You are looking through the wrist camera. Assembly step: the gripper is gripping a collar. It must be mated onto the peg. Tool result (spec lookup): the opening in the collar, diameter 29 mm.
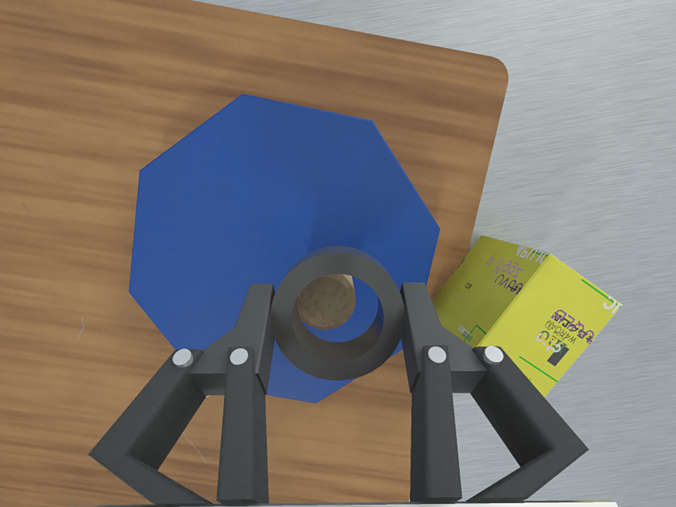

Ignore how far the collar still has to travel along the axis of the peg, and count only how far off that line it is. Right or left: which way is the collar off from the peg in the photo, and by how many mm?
Right, 5 mm
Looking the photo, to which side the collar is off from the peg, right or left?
Right
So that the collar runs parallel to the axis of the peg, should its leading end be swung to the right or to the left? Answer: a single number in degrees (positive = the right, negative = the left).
0
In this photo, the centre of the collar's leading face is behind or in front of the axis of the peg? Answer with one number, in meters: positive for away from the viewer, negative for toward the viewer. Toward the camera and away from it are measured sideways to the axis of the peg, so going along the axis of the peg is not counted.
0.000
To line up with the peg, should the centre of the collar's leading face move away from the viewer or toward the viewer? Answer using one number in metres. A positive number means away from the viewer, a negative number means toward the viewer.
0.000
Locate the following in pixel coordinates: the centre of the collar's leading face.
(337, 304)
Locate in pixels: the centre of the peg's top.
(324, 302)
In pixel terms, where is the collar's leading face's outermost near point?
(341, 245)
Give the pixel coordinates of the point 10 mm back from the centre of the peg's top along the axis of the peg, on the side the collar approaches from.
(323, 311)
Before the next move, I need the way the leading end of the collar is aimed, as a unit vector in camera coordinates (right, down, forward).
[0.00, -0.17, 0.99]
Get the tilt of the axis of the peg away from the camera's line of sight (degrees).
18°
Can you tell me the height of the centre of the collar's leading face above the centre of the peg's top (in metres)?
0.001 m
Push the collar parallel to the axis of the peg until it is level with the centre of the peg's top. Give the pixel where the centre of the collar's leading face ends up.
(337, 302)
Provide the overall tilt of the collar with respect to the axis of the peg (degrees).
0°
